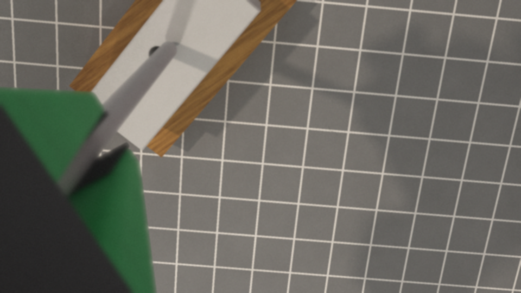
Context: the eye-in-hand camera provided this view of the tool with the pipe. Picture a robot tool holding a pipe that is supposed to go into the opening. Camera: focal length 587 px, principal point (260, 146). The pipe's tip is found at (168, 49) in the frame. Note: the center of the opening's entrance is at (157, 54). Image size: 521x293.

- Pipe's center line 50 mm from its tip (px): (142, 79)
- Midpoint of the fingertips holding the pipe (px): (86, 145)
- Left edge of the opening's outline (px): (148, 54)
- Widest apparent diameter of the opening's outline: 18 px
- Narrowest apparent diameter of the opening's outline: 16 px
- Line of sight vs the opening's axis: 14 degrees
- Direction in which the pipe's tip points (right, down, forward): [0.00, -0.32, 0.95]
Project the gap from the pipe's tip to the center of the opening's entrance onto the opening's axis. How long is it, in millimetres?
Can't tell exactly when looking along the axis: roughly 0 to 7 mm. A look from the side would settle it.
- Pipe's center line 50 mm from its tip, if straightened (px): (142, 79)
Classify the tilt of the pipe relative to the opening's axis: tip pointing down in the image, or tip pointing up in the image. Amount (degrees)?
0 degrees
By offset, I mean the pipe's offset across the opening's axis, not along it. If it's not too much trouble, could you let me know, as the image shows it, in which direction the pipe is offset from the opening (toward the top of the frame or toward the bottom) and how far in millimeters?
Toward the top of the frame, 2 mm
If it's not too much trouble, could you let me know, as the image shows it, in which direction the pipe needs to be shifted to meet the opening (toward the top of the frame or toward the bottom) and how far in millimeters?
Toward the bottom of the frame, 2 mm
